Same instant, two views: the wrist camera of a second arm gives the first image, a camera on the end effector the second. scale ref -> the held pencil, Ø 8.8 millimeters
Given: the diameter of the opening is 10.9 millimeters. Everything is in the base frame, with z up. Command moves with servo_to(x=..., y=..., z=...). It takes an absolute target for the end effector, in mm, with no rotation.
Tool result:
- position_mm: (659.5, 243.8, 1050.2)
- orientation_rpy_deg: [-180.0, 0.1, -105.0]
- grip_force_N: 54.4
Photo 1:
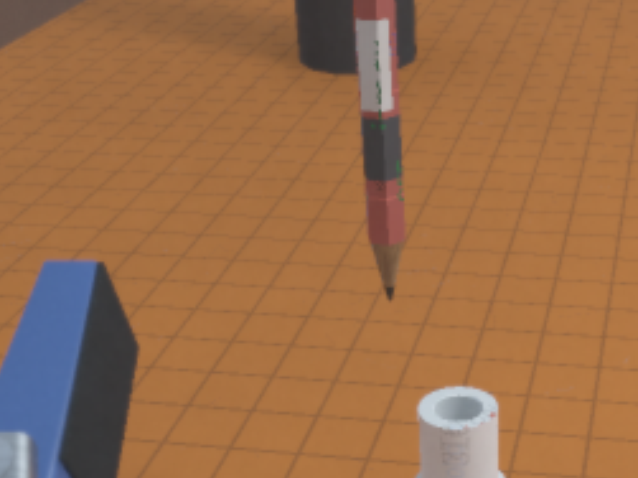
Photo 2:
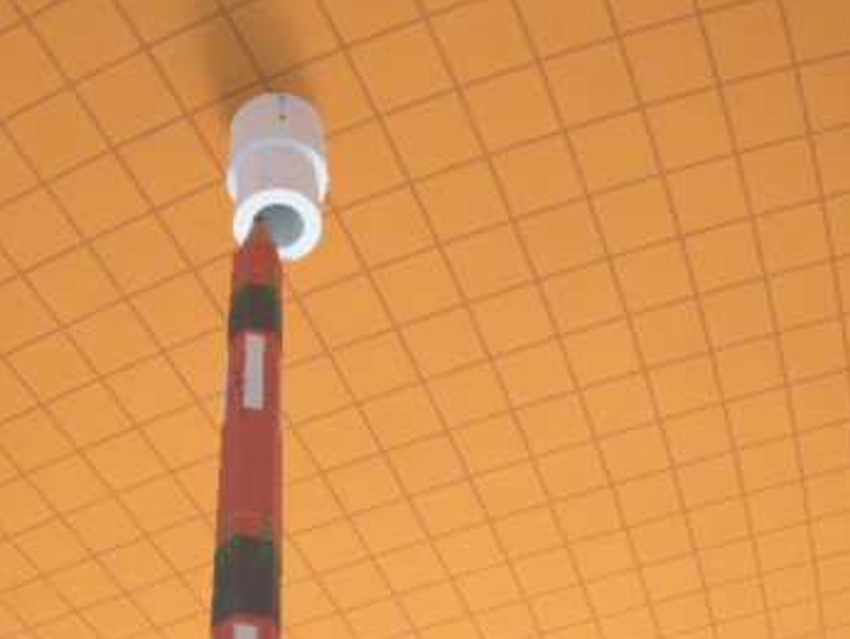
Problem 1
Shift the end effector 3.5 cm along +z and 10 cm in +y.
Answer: servo_to(x=659.5, y=343.8, z=1085.2)
